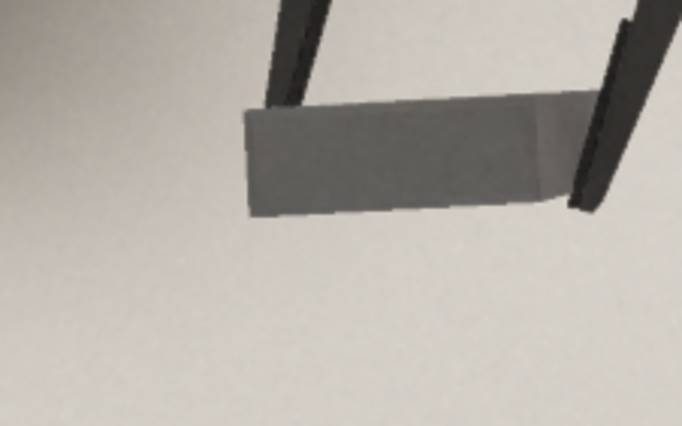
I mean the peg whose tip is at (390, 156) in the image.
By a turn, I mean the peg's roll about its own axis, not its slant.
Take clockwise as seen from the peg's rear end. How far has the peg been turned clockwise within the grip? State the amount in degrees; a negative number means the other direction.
19
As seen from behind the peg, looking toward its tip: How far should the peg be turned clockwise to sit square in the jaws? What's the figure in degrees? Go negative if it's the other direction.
-19
